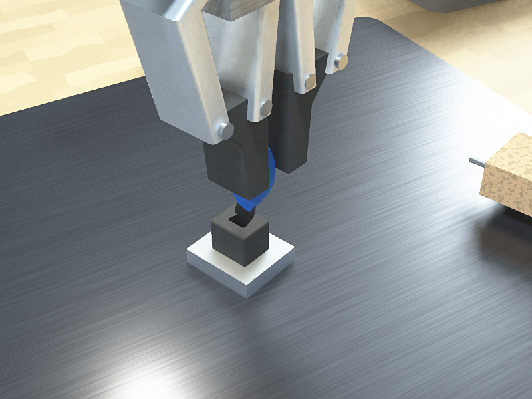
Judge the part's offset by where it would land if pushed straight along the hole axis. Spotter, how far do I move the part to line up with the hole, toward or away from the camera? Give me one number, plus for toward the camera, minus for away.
-1 mm
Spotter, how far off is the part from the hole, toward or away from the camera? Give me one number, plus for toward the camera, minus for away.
+1 mm
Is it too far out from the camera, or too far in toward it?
Too far in toward the camera, 1 mm.
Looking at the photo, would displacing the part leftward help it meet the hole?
Yes
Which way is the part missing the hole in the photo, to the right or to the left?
It's missing it to the right.
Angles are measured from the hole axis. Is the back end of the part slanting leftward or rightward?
It slants rightward.
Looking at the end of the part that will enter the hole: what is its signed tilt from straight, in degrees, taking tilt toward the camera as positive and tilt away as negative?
-18°
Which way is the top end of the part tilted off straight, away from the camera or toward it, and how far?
Toward the camera, 18 degrees
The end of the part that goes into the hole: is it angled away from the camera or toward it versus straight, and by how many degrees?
Away from the camera, 18°
